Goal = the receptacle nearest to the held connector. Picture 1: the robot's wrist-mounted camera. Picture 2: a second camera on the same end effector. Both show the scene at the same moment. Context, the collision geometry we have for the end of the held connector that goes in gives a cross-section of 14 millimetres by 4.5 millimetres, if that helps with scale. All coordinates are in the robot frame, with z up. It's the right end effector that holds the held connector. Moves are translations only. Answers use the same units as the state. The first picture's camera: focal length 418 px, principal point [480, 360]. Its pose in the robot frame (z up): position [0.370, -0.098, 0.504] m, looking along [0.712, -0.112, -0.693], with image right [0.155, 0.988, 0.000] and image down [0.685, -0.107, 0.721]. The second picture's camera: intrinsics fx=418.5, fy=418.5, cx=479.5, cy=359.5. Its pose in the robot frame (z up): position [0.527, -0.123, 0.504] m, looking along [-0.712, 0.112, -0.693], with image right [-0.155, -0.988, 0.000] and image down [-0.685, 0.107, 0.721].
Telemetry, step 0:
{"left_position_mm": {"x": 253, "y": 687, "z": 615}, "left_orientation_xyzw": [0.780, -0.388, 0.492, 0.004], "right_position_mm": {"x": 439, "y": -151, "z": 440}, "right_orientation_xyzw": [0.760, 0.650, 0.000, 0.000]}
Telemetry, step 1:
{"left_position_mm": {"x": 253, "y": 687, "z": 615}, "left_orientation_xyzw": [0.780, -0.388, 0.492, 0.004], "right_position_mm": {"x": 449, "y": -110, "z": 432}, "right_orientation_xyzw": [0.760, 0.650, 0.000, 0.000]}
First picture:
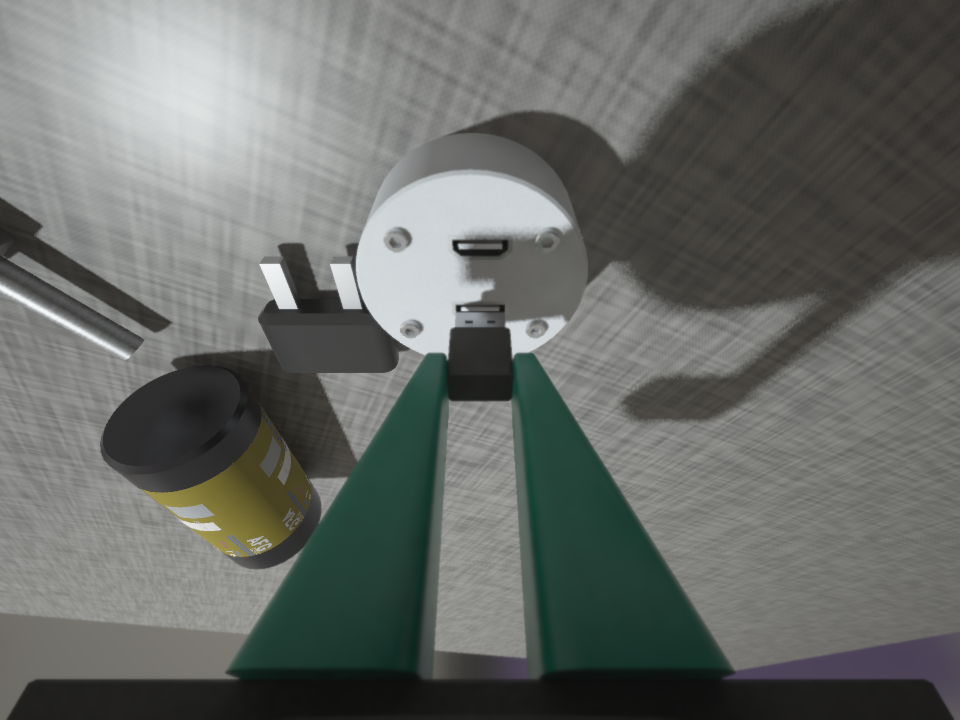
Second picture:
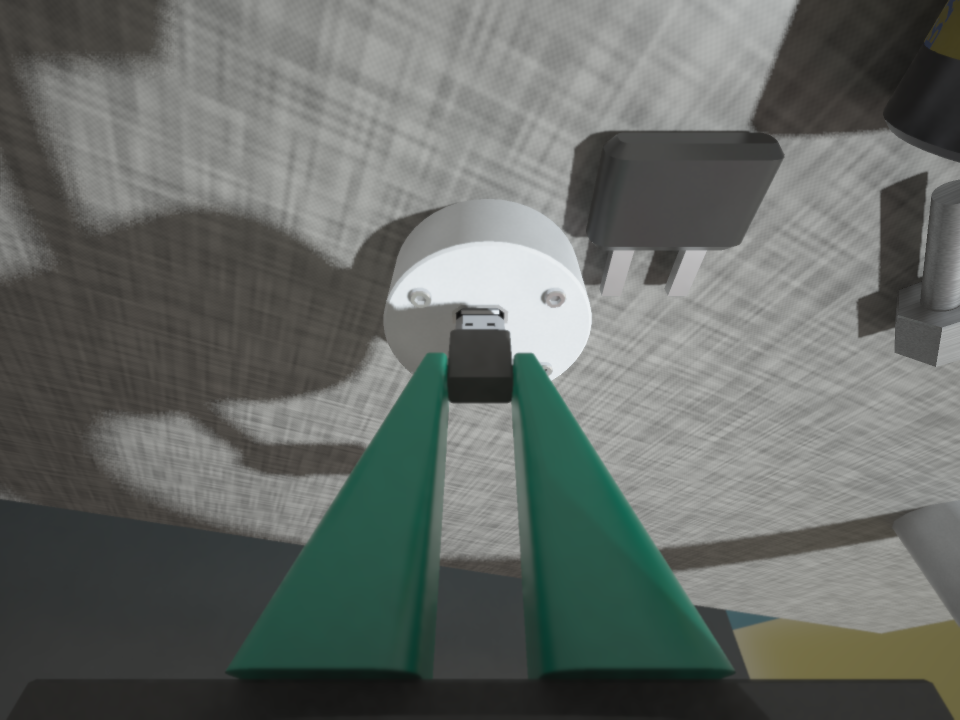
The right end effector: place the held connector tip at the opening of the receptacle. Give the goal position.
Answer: {"x": 449, "y": -110, "z": 429}
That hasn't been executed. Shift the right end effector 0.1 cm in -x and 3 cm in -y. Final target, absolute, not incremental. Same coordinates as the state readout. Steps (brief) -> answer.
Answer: Now at {"x": 449, "y": -110, "z": 432}
Move by {"x": -1, "y": -30, "z": 0}
x: 449 - 1 = 448
y: -110 - 30 = -140
z: 432 + 0 = 432
Answer: {"x": 448, "y": -140, "z": 432}
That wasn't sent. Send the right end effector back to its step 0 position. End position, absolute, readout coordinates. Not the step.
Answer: {"x": 439, "y": -151, "z": 440}
